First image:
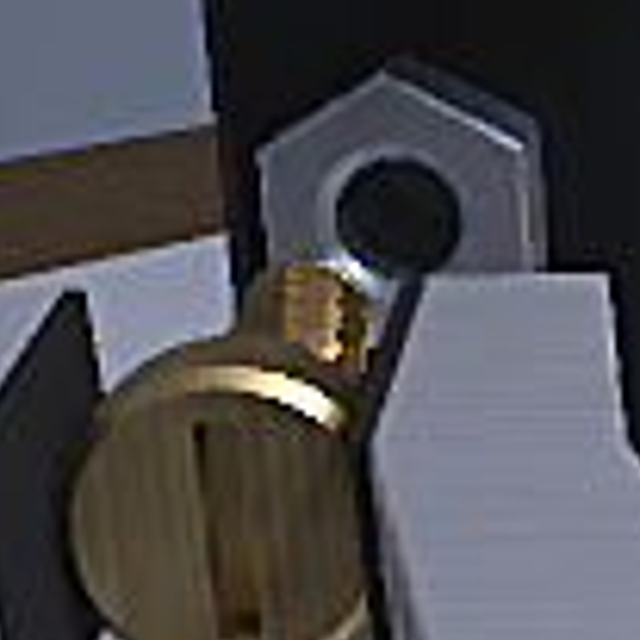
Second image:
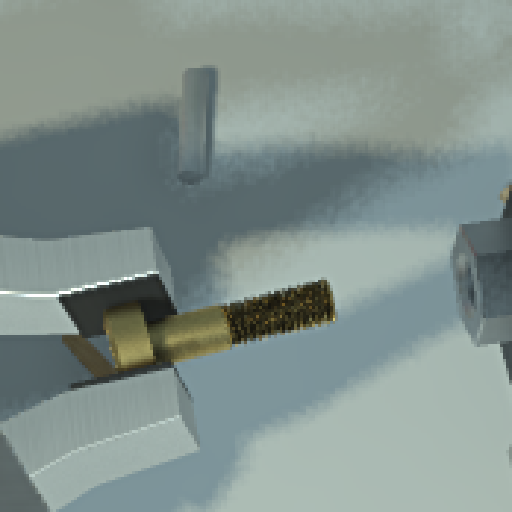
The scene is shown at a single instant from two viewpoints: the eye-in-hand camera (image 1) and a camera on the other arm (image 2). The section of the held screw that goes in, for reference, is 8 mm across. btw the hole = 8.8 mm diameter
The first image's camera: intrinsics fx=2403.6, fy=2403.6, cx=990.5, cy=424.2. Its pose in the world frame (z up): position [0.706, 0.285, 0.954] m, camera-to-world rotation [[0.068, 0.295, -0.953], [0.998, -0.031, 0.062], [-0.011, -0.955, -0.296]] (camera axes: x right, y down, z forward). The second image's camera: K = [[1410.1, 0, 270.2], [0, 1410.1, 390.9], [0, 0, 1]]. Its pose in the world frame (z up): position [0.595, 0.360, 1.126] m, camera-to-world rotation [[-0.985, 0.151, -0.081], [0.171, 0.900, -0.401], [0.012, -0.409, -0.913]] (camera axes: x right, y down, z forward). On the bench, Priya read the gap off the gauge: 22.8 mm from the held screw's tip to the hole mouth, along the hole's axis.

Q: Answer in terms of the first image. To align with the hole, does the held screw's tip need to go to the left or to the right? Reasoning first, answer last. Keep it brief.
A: Tip at (306, 320), hole at (396, 223)
Gap along the axis ≈ 22.8 mm
Pushed straight in, it lands at (373, 236)
Its miss has a component of 23.5 px to the left
Scale that way ≈ 14.69 px/mm
Offset = 23.5 / 14.69 = 1.6 mm
Final answer: Right

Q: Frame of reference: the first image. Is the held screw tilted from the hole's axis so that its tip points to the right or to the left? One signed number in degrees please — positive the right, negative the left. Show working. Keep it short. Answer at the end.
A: Tip at (306, 320)
30 mm back along its center line: (246, 480)
If it were straight, that would be at (180, 478)
The difference has a component of 65.3 px to the right
At about 21.12 px/mm, that's 65.3 / 21.12 = 3.1 mm
Its tail end leans asin(3.1 / 30) = 6° that way, so its tip points to the left
Final answer: -6

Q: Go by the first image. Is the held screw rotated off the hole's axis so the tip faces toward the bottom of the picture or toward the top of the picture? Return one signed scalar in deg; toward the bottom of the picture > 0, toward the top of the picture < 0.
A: 0
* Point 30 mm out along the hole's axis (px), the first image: (308, 336)
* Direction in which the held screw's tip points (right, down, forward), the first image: [-0.17, -0.30, 0.94]
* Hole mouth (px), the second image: (466, 286)
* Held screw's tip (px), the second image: (330, 300)
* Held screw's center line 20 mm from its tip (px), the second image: (214, 329)
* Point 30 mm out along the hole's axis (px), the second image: (289, 312)
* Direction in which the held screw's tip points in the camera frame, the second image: [0.96, -0.25, 0.11]
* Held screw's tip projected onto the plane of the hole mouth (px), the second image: (463, 280)

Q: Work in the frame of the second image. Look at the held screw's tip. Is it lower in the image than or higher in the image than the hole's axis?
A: Higher

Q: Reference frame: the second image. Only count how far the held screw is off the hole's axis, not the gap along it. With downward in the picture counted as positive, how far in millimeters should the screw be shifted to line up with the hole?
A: +1.0 mm

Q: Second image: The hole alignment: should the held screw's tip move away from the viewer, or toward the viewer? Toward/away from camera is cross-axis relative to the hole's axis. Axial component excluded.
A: Toward
